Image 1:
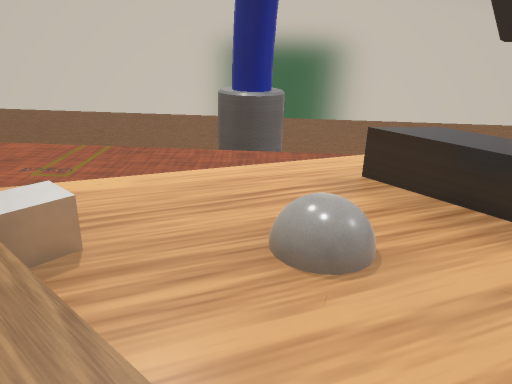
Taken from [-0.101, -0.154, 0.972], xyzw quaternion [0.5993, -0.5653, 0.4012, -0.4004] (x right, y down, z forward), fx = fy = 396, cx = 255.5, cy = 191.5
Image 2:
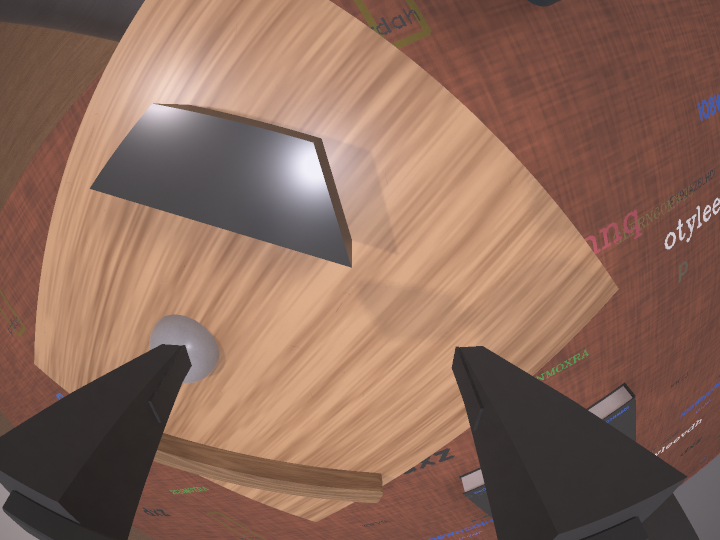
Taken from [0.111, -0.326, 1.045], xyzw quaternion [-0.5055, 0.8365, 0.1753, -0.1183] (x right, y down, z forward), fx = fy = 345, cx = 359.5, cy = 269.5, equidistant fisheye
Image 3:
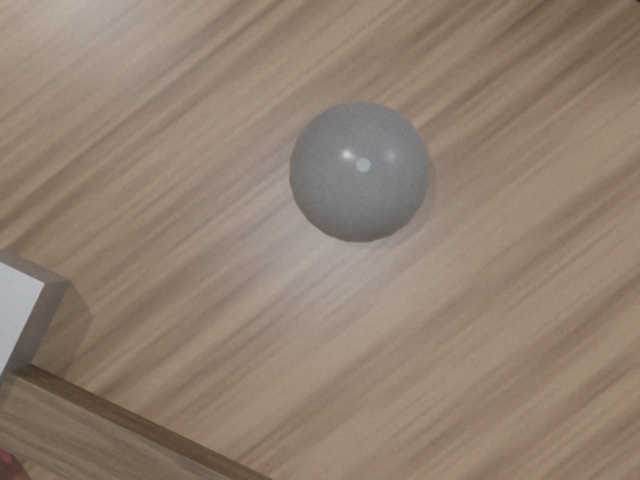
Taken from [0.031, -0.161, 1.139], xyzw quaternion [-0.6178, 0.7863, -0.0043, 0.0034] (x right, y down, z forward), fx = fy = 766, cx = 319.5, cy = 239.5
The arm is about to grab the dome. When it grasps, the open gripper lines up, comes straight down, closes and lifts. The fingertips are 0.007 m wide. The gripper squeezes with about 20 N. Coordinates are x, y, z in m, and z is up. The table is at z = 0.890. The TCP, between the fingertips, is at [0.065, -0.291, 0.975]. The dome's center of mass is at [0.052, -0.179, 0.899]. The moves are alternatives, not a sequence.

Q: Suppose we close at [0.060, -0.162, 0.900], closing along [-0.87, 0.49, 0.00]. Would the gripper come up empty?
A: Yes

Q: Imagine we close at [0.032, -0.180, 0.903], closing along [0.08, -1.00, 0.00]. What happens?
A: It slips out as the fingers close.
